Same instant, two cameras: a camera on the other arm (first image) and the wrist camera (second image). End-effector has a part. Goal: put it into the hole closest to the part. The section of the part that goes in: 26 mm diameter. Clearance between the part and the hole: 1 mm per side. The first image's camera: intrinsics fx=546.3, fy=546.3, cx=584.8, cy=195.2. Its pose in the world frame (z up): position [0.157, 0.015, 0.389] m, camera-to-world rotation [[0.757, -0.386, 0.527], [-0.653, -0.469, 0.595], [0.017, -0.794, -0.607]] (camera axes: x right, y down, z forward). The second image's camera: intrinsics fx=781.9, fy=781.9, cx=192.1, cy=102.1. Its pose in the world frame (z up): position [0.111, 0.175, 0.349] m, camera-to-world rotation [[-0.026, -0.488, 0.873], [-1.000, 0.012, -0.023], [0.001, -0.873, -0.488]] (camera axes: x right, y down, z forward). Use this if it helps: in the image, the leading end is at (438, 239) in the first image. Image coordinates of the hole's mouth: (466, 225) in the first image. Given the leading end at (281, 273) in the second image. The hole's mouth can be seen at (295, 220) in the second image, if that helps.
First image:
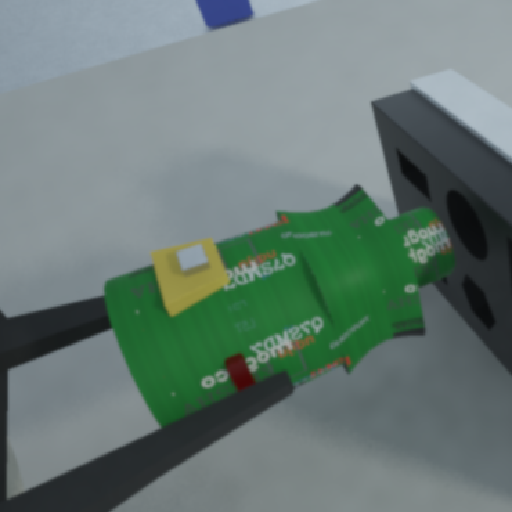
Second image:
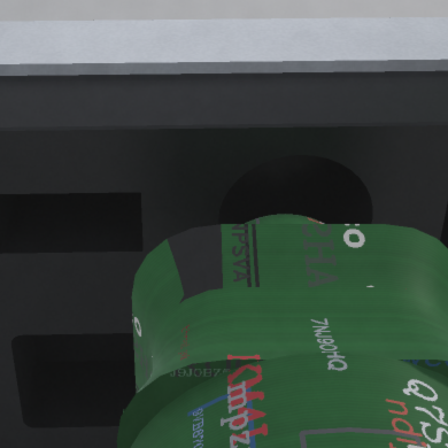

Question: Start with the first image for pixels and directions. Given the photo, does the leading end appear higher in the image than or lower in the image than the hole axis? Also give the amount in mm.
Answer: 0.3 mm lower
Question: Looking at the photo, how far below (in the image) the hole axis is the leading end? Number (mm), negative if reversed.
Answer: 0.3
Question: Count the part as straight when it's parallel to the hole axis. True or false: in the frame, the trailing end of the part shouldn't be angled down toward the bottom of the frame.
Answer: False
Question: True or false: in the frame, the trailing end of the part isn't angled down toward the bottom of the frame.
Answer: True
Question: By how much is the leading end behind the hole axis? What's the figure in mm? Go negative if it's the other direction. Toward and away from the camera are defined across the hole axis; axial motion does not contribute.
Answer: 5.2
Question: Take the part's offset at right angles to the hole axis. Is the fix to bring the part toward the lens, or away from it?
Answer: Toward the lens, 5.2 mm.
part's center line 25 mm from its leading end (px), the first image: (369, 268)
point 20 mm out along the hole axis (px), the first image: (415, 249)
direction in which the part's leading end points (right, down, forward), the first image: [0.77, -0.34, 0.54]
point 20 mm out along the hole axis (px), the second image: (313, 298)
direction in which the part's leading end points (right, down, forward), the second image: [0.00, -0.45, 0.89]
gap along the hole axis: 9.9 mm
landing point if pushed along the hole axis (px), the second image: (274, 236)
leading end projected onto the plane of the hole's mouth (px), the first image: (462, 228)
